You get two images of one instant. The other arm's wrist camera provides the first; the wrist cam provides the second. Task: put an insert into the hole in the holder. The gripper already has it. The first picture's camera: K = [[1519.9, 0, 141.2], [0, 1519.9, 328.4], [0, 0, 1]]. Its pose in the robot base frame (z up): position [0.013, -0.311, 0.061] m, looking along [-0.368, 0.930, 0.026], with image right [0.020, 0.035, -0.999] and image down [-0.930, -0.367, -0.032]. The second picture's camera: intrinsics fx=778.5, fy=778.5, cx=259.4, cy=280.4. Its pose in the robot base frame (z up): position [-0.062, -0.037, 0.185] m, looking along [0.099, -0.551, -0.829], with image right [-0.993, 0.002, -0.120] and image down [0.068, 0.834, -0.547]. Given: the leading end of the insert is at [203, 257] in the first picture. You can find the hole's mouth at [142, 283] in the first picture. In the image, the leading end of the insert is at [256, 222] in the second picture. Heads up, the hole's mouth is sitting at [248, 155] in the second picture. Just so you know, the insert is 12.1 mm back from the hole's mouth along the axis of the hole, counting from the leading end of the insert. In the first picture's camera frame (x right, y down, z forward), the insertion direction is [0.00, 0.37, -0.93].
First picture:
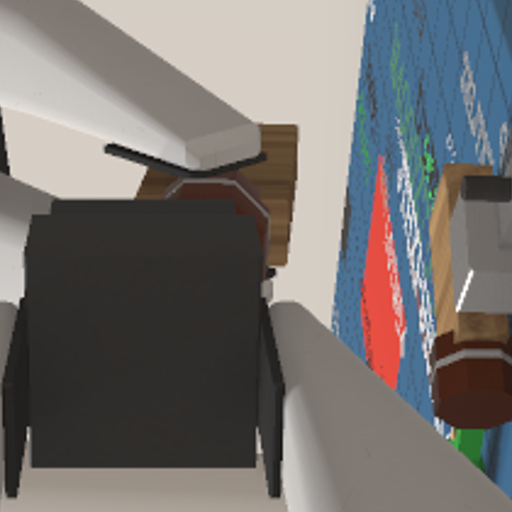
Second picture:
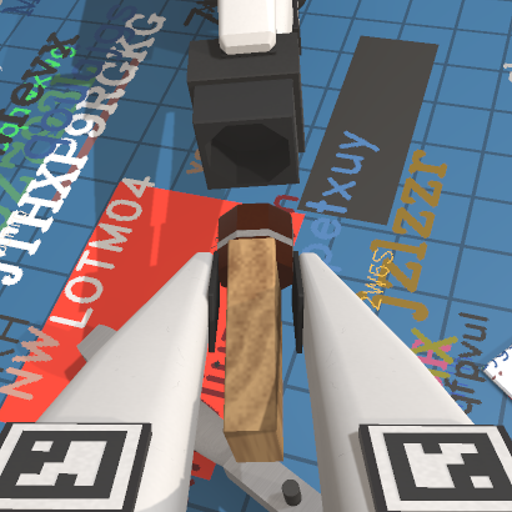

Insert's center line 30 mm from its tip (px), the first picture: [223, 185]
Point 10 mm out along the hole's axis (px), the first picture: [142, 254]
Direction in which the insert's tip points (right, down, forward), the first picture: [-0.13, 0.38, -0.92]
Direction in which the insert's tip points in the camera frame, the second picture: [0.00, -0.88, 0.47]
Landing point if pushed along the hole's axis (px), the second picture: [256, 179]
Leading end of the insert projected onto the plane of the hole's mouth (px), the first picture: [207, 291]
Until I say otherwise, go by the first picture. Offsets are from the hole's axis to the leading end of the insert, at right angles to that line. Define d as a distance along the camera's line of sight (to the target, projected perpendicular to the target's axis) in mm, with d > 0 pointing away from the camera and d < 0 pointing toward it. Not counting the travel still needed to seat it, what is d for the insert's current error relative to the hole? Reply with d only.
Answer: 1.5
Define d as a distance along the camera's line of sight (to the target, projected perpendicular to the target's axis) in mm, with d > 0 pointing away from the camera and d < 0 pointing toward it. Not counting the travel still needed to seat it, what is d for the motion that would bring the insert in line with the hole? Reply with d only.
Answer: -1.5
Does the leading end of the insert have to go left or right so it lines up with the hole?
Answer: Left
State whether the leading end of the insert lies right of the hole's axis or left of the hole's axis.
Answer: Right
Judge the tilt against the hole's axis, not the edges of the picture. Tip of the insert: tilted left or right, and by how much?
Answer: Left by 7°
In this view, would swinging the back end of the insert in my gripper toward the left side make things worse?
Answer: No
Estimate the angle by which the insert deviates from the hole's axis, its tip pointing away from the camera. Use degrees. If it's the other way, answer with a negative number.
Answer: 0
